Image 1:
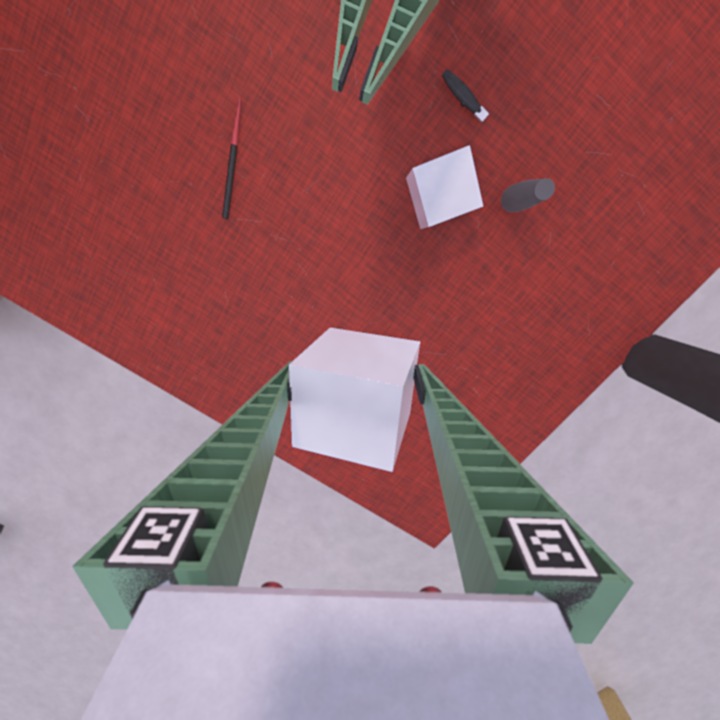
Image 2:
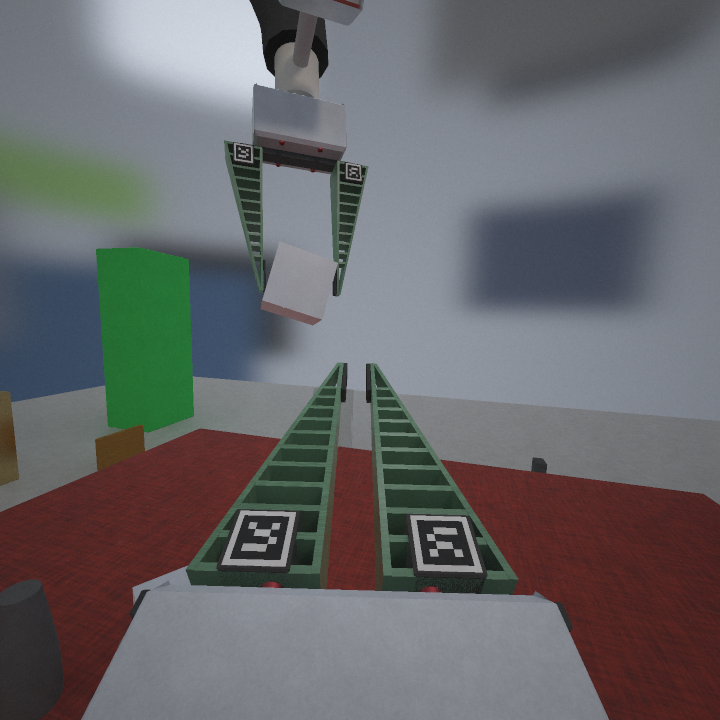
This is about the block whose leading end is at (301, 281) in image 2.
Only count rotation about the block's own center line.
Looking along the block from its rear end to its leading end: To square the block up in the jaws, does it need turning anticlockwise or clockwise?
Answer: Clockwise
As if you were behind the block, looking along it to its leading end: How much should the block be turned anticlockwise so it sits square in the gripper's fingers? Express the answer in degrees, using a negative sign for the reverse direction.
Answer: -16
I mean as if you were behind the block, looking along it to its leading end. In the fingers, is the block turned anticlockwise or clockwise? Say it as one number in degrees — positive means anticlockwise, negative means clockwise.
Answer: +16
